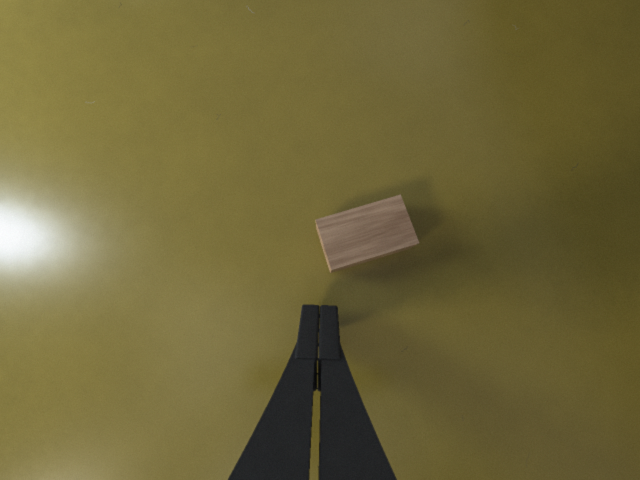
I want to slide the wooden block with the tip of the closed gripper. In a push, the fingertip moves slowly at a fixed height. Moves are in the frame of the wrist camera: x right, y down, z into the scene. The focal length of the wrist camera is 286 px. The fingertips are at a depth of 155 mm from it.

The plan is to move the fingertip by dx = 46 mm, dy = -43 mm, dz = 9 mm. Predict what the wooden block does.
It slides, and turns counterclockwise by about 10° (seen from above).

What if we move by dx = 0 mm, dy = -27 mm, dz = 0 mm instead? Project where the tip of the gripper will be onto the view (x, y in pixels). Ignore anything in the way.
[319, 269]
